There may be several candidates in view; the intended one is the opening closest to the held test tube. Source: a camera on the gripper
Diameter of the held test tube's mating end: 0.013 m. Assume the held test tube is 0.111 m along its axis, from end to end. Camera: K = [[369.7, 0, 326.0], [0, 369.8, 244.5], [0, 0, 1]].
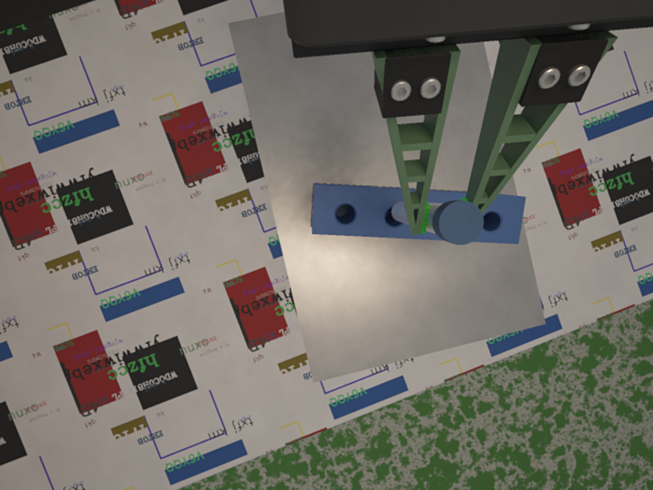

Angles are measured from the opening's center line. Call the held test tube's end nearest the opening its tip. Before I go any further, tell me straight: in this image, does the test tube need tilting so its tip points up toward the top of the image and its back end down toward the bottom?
Yes
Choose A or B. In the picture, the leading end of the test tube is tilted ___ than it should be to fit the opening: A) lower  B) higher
A
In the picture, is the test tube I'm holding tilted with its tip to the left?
No
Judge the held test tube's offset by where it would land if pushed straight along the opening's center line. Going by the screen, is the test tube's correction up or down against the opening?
The correction is down on the screen.
